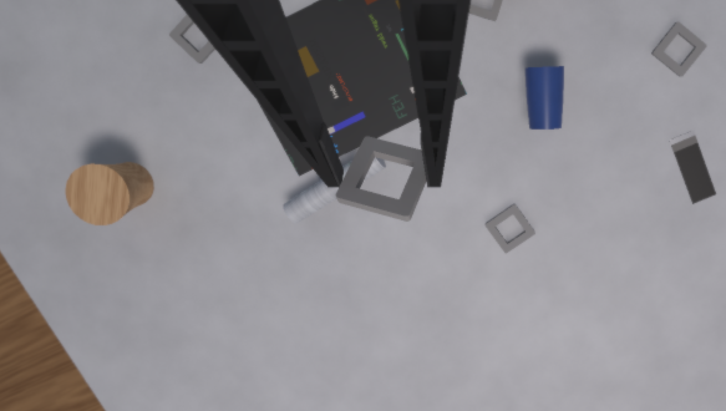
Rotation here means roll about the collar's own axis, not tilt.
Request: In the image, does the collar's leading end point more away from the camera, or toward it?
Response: away

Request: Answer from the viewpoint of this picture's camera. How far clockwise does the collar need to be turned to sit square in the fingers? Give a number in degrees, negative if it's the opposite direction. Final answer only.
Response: -17

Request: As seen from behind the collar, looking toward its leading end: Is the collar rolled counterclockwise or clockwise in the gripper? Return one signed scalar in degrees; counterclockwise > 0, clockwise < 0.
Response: -17

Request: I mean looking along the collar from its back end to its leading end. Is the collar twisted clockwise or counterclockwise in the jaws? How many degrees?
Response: clockwise, 17°
